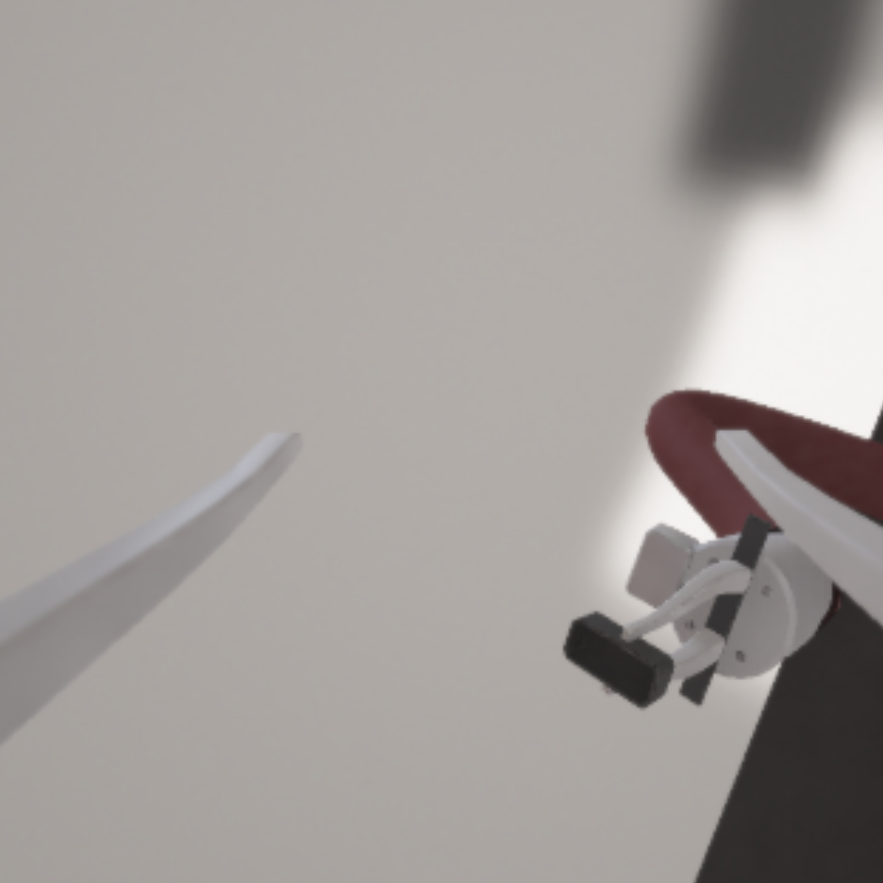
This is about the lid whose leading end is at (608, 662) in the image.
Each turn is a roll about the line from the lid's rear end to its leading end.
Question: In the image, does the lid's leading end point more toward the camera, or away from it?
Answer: Toward

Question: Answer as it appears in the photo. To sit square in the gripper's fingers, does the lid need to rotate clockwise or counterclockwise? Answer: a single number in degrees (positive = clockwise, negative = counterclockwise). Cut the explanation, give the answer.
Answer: 2

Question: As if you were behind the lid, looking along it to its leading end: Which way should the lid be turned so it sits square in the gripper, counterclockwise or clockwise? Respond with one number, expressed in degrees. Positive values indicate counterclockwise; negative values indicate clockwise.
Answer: 2

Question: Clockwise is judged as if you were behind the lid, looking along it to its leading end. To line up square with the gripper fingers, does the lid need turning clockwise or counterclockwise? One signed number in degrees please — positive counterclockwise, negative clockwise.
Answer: 2
